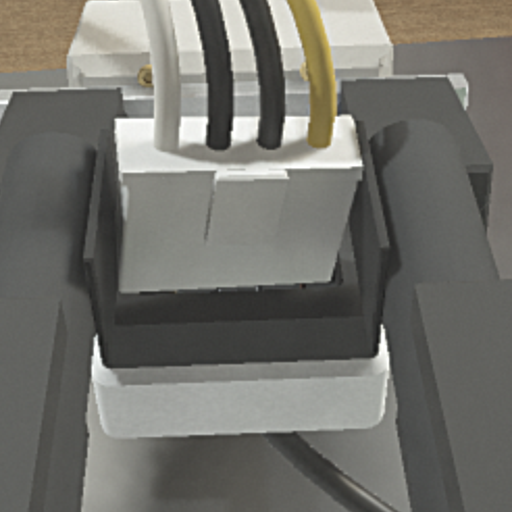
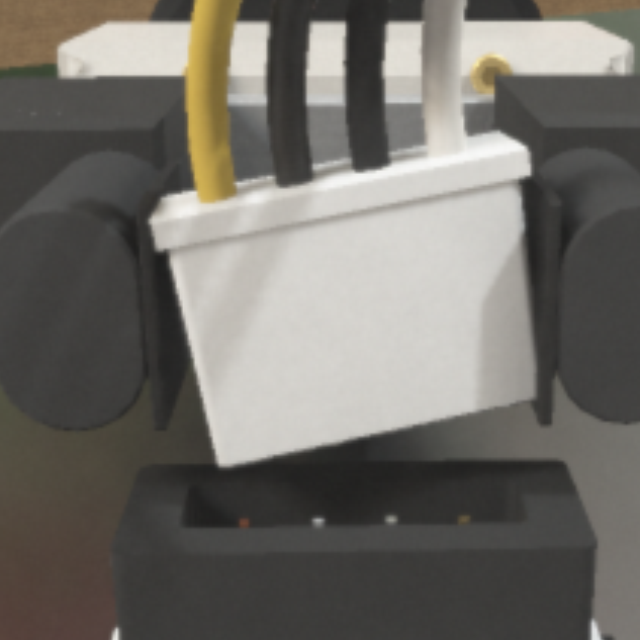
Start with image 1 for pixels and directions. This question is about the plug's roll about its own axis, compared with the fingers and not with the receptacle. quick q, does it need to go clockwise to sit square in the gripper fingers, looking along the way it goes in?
yes
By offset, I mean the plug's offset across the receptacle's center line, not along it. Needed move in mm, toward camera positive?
-4.6 mm
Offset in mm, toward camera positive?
4.6 mm
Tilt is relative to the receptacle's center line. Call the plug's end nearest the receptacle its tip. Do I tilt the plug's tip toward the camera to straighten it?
No.
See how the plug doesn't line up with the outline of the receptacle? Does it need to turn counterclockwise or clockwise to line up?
clockwise
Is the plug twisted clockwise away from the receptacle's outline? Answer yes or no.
No
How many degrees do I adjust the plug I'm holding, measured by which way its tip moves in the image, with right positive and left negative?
9°
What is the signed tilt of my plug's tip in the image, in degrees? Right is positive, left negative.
-9°
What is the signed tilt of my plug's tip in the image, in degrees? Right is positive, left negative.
-9°
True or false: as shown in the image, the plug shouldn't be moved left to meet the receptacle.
True
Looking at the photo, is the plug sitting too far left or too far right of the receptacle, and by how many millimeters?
Too far left, 2.0 mm
